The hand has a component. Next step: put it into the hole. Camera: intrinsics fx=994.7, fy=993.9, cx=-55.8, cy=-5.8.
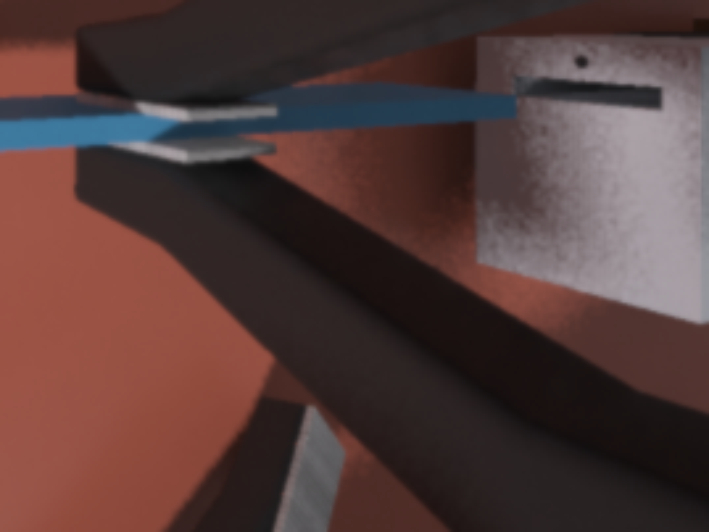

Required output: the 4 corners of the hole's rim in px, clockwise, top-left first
[514, 75], [660, 87], [660, 110], [514, 95]
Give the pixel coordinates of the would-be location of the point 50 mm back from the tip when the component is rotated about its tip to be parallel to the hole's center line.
[166, 112]
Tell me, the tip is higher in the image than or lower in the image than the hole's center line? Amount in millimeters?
0.0 mm
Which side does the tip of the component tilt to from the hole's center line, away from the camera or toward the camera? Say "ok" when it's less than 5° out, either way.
ok
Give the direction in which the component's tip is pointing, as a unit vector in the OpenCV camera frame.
[0.91, 0.01, 0.41]
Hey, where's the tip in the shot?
[444, 98]
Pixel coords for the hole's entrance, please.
[582, 91]
